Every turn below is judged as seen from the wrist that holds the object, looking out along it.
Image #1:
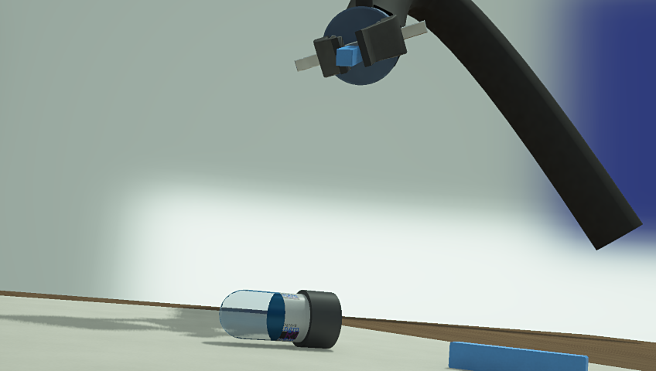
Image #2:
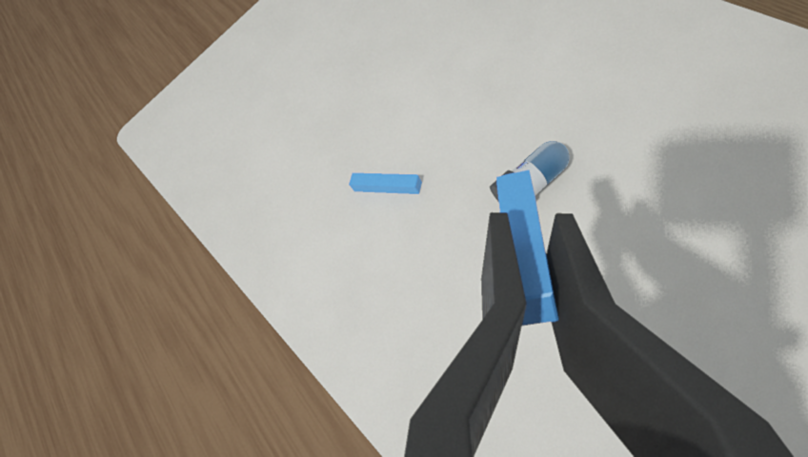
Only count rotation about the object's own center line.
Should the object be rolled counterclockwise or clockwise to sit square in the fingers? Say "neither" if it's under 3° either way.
Clockwise
